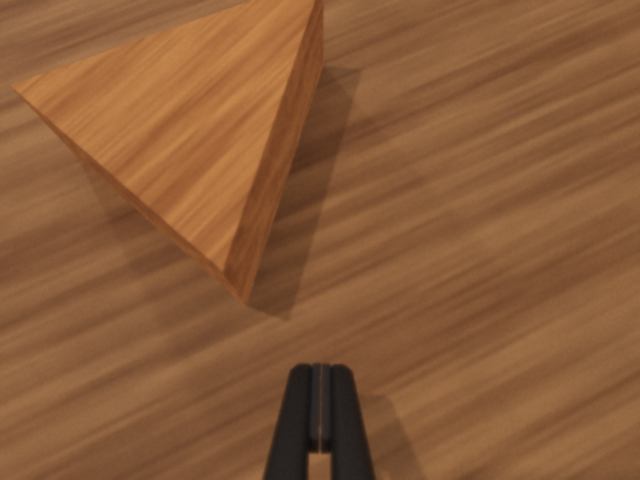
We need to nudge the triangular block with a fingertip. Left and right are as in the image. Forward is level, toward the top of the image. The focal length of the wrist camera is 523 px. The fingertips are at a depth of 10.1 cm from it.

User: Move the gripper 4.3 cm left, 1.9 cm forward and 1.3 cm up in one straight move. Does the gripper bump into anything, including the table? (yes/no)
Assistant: no
